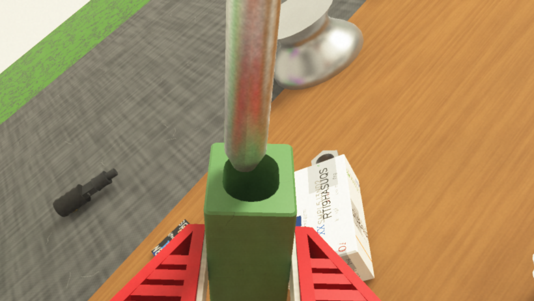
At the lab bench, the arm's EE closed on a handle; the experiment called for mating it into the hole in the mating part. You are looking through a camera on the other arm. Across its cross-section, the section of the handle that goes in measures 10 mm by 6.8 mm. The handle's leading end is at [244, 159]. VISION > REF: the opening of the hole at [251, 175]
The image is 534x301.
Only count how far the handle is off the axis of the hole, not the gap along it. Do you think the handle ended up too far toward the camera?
No

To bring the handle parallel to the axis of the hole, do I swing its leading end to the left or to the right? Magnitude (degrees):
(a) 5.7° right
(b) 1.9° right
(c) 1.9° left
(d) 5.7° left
b

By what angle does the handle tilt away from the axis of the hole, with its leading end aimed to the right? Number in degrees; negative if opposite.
-1.9

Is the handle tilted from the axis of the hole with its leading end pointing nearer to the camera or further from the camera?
further

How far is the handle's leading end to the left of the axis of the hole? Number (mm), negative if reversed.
+1.2
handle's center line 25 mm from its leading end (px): [252, 22]
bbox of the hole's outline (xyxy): [222, 151, 279, 201]
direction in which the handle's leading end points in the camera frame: [-0.04, 0.68, 0.73]
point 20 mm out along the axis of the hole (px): [253, 71]
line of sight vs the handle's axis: 45.9°
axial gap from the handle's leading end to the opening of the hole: 2.8 mm
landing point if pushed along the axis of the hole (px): [244, 171]
